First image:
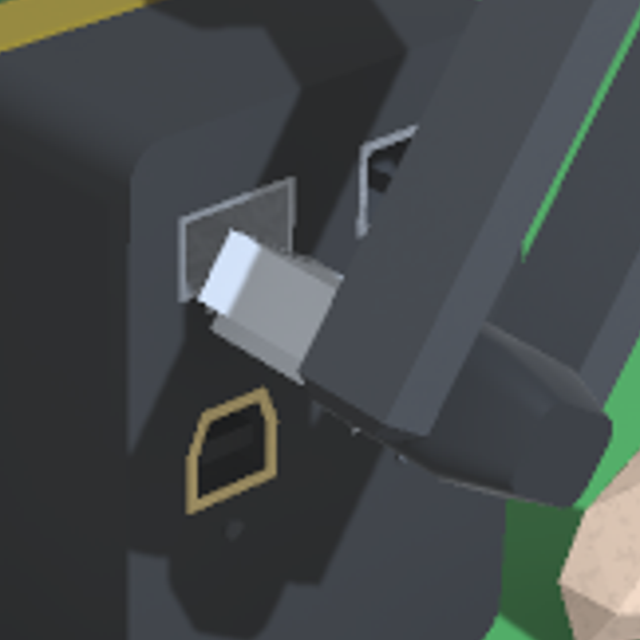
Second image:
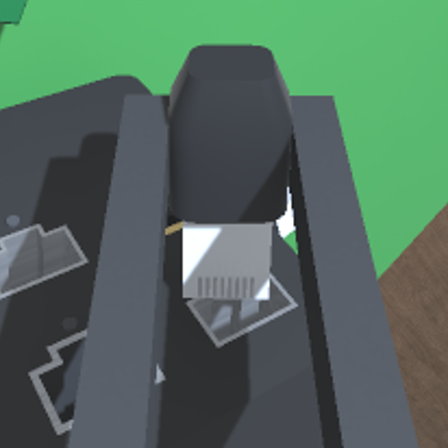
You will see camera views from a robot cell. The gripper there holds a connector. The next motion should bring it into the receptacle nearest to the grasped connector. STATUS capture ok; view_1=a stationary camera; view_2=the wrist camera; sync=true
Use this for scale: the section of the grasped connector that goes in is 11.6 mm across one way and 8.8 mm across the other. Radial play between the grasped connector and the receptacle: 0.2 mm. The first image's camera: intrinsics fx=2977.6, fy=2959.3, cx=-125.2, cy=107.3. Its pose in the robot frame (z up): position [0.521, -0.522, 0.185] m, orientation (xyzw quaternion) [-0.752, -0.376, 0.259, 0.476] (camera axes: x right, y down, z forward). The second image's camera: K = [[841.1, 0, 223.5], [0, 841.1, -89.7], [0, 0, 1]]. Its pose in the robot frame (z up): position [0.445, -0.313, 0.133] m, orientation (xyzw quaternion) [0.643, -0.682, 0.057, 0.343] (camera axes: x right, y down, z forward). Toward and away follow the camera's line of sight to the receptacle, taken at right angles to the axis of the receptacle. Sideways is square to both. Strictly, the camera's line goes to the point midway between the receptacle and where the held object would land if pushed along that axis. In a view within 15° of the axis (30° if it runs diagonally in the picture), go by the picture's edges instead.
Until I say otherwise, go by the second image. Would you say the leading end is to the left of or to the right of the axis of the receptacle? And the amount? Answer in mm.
Left, 2.6 mm
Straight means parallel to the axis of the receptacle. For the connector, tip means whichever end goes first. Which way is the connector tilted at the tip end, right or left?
Right
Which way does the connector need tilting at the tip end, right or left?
Left
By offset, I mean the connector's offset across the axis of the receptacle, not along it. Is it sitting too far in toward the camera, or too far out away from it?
Too far out away from it
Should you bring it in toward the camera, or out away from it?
In toward the camera
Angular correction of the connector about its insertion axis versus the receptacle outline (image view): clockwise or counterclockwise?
counterclockwise
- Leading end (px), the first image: (253, 277)
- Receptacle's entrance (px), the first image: (236, 238)
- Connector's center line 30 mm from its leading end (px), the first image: (513, 427)
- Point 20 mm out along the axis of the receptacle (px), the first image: (402, 324)
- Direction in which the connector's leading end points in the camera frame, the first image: [-0.60, -0.36, 0.72]
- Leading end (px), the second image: (225, 281)
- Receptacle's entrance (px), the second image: (242, 304)
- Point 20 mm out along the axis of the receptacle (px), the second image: (253, 189)
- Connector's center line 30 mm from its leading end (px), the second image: (230, 97)
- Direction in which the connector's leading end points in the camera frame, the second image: [-0.02, 0.93, 0.37]
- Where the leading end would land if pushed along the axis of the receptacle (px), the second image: (224, 288)
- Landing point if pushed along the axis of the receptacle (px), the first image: (241, 271)
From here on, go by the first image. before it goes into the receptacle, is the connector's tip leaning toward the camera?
yes
